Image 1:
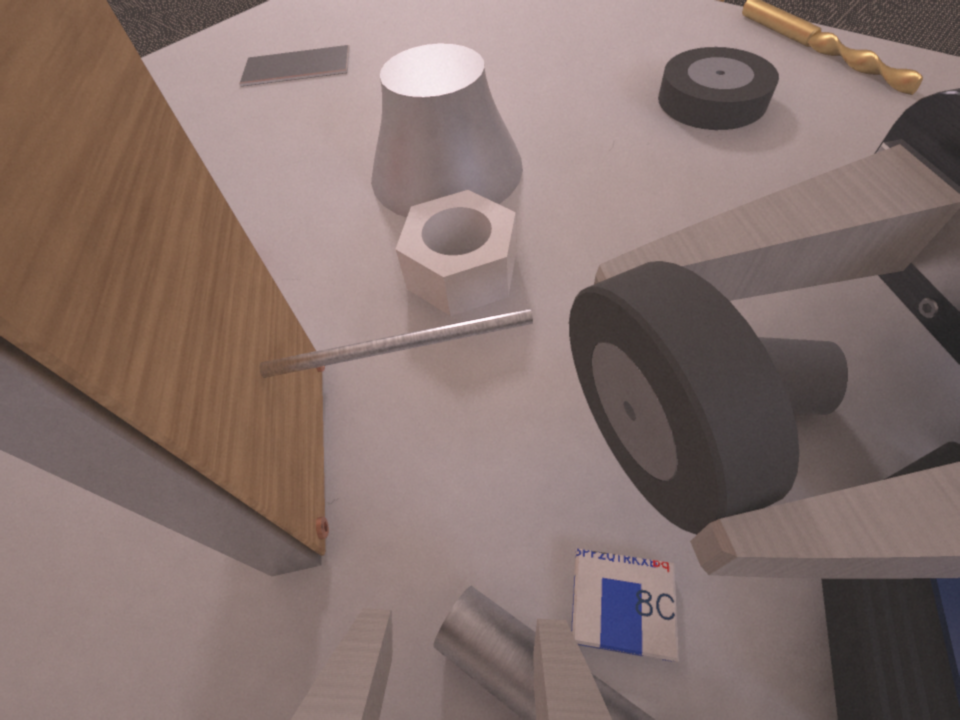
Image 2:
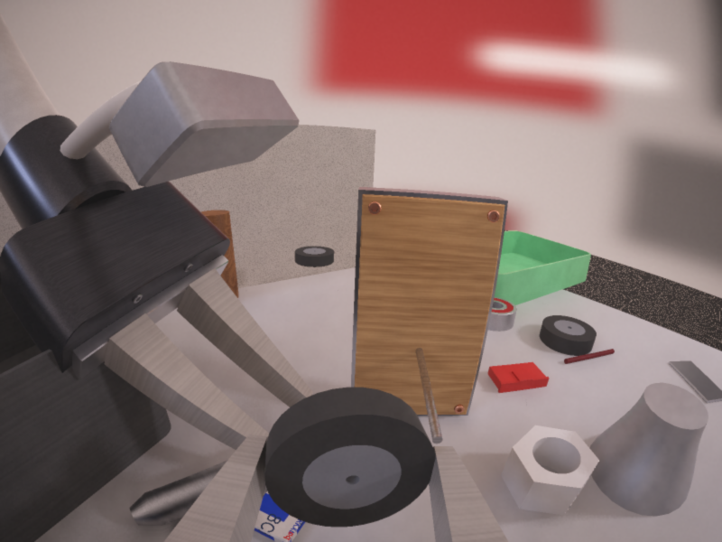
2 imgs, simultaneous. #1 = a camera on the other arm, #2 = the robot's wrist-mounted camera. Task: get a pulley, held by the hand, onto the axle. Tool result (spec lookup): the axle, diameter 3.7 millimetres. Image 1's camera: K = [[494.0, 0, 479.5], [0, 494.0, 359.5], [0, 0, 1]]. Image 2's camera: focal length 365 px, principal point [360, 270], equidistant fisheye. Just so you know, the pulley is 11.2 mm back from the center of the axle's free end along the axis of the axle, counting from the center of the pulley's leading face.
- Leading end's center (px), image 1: [629, 410]
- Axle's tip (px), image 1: [531, 316]
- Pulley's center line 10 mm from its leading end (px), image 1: [674, 390]
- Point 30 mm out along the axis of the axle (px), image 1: [652, 291]
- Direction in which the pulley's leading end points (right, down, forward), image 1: [-0.92, 0.38, -0.12]
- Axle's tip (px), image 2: [437, 440]
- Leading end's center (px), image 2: [346, 449]
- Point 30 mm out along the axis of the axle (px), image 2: [450, 507]
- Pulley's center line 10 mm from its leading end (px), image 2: [350, 471]
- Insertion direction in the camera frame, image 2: [0.03, -0.32, 0.95]
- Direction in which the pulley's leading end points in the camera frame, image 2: [-0.17, -0.27, 0.95]
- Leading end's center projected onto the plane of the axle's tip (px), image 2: [348, 426]
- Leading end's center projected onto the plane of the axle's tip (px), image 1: [573, 422]

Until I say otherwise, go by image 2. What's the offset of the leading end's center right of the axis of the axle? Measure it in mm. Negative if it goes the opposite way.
-30.8

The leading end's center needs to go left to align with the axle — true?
No

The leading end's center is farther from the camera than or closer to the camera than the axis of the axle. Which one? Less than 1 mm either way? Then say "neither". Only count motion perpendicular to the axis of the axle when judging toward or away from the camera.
Closer

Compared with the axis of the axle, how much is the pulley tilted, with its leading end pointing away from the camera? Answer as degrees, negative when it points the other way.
1

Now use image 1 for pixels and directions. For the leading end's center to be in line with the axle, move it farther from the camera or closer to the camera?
Farther
